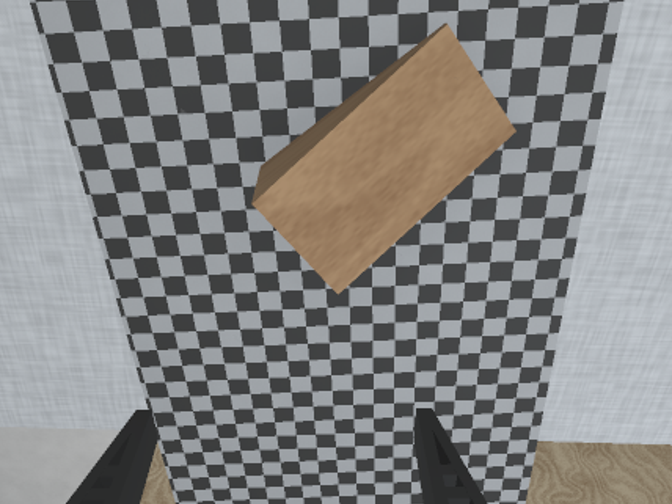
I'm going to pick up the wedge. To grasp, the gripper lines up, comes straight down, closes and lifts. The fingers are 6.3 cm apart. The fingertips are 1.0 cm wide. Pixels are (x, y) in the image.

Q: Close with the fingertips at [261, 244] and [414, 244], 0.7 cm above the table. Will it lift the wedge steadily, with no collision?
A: No
